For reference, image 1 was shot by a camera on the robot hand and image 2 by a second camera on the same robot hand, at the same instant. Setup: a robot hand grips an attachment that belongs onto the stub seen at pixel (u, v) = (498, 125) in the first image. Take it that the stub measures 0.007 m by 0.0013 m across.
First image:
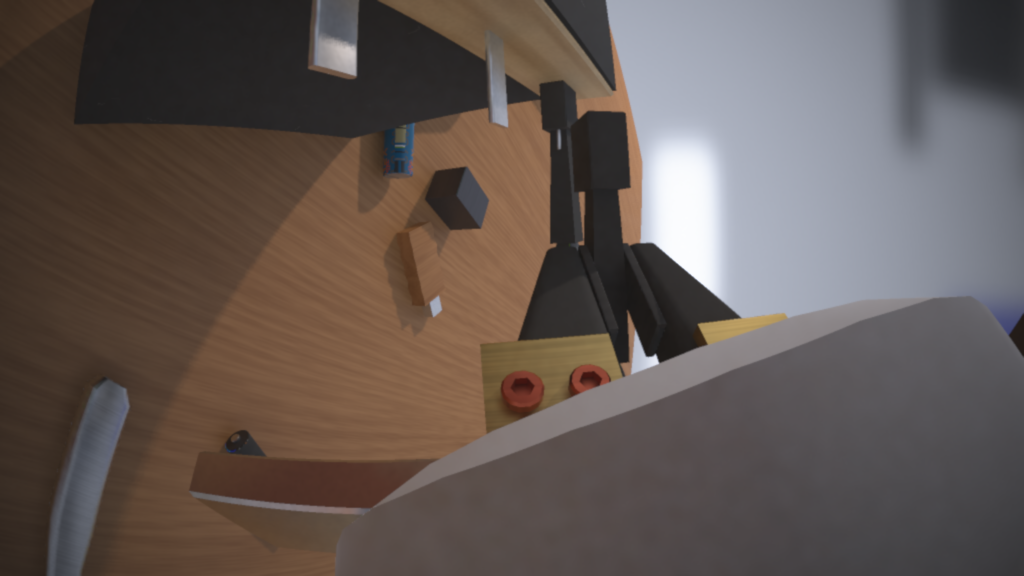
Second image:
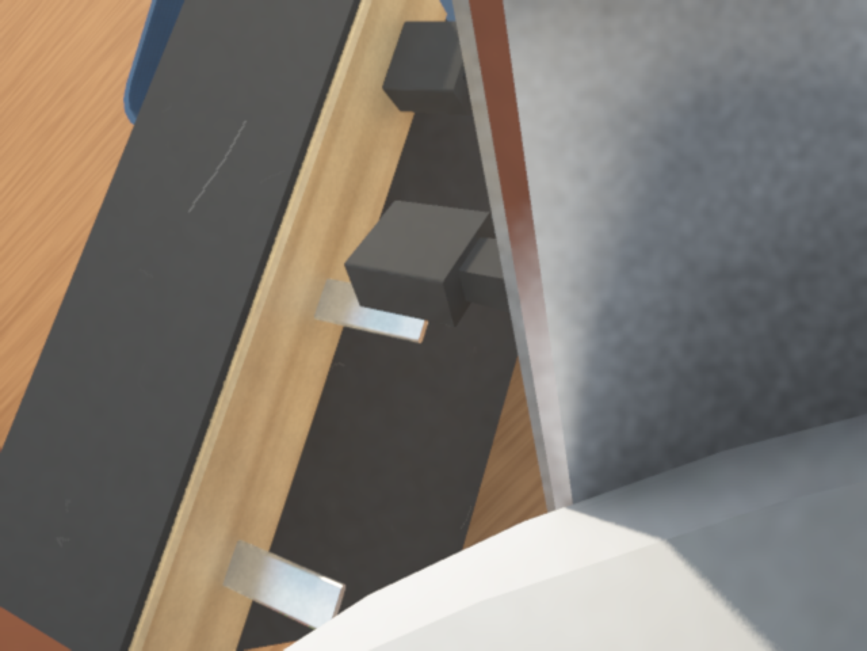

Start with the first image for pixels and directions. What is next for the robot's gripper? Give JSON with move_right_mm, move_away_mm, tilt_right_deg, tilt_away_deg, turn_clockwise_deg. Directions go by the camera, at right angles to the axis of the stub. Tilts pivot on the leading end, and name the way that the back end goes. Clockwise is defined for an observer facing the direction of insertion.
{"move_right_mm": -18.6, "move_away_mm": 2.4, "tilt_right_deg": 0, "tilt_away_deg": 0, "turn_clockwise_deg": -29}
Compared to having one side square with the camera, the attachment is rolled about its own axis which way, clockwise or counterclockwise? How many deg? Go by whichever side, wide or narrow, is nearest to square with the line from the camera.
clockwise, 17°
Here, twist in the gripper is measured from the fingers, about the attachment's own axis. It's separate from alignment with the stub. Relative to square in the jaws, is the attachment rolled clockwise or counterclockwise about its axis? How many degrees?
0°
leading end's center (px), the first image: (596, 118)
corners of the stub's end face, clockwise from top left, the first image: (487, 123), (494, 122), (509, 127), (503, 128)
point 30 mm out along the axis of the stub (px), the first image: (507, 277)
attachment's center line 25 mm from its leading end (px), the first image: (603, 250)
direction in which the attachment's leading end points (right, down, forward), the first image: [-0.05, -0.98, -0.17]
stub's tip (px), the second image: (426, 320)
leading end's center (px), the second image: (376, 252)
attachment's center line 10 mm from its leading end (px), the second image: (445, 264)
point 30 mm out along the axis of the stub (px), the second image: (626, 362)
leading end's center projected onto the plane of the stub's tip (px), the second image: (375, 252)
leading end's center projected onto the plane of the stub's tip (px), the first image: (596, 117)
